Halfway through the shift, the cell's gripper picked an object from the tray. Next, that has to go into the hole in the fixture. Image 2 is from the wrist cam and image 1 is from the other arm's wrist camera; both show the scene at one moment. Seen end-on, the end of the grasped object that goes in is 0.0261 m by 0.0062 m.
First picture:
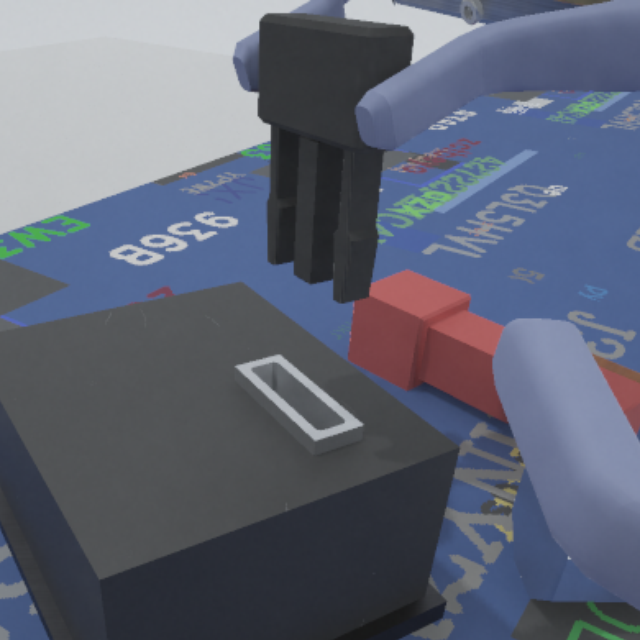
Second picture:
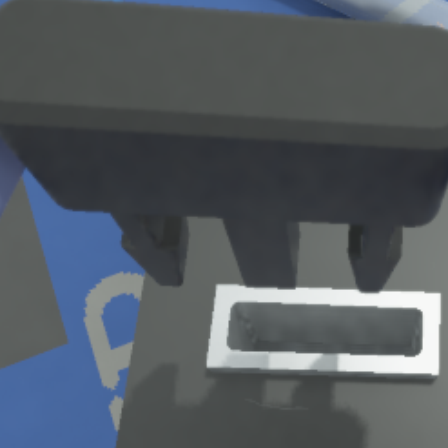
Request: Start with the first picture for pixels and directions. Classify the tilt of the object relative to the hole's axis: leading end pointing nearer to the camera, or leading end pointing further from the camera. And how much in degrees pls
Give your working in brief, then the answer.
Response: If it were straight, the object would be seen about 67° from end-on
It's seen about 69° from end-on
Its tail end leans 69 - 67 = 2° further from the camera, so its leading end points nearer to the camera
=> 2 degrees nearer
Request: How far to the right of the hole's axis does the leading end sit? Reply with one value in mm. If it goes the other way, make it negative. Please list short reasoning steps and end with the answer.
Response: Leading end at (315, 278), hole at (295, 394)
Gap along the axis ≈ 27.2 mm
Pushed straight in, it lands at (305, 404)
Its miss has a component of 10.2 px to the right
Scale that way ≈ 4.92 px/mm
Offset = 10.2 / 4.92 = 2.1 mm
=> 2.1
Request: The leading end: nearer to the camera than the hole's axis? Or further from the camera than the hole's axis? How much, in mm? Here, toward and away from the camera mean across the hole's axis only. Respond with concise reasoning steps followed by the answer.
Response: The first picture: leading end at (315, 278), hole at (295, 394)
The second picture: leading end at (273, 262), hole at (326, 328)
Let g be the gap along the axis, d the offset away from the first picture's camera, and s the offset to the right in the first picture
s ≈ 2.1 mm
In the first picture it looks 21.0 mm out along the axis: 0.85 g + 0.53 d = 21.0
In the second picture it looks 8.2 mm out along the axis: 0.24 g - 0.76 d - 0.61 s = 8.2
Solving: g = 27.1 mm, d = -3.9 mm
=> 3.9 mm nearer
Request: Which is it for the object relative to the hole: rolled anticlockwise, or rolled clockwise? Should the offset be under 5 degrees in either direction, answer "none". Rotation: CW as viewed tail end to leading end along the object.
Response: none
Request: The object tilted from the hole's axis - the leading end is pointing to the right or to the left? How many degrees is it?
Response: 1 degree right
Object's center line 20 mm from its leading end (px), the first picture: (322, 162)
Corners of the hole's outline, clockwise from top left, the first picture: (248, 368), (276, 361), (347, 422), (318, 431)
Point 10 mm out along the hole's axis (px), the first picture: (299, 351)
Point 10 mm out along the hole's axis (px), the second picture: (322, 310)
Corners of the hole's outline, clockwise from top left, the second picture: (231, 300), (423, 308), (422, 357), (225, 350)
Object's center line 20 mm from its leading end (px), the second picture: (258, 191)
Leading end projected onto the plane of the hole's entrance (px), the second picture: (295, 323)
